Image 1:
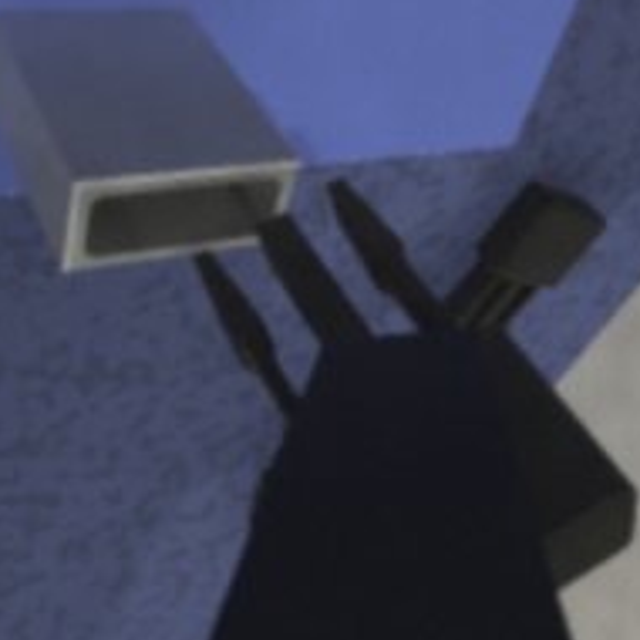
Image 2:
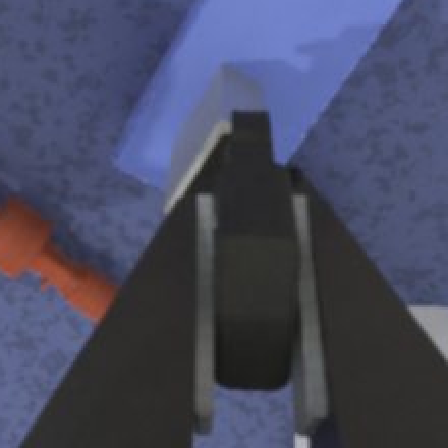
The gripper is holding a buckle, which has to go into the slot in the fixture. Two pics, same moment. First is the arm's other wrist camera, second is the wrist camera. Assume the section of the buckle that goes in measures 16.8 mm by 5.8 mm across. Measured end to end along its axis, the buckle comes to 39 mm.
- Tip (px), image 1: (275, 235)
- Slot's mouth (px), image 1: (186, 217)
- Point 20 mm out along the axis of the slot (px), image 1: (285, 385)
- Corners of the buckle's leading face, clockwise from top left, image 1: (191, 256), (342, 175), (353, 216), (210, 294)
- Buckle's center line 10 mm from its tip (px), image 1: (326, 310)
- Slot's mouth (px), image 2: (214, 180)
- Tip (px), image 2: (248, 154)
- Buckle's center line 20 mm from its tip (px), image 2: (251, 224)
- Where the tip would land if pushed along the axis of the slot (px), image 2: (248, 147)
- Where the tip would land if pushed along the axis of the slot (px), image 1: (265, 220)
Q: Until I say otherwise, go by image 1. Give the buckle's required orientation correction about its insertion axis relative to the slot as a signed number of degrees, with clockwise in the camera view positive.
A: 28.9°
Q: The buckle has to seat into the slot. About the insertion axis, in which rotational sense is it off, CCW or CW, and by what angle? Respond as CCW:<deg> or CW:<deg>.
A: CCW:28.9
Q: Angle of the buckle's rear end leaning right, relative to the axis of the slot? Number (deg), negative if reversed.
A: 0.3
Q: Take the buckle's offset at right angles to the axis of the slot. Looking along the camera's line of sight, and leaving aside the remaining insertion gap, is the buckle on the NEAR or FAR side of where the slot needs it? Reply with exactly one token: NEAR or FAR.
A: FAR
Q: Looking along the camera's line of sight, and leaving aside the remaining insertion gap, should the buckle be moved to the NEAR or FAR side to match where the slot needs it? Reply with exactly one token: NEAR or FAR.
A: NEAR
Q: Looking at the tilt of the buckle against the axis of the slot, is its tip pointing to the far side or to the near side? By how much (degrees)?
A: Far side, 0.7 deg
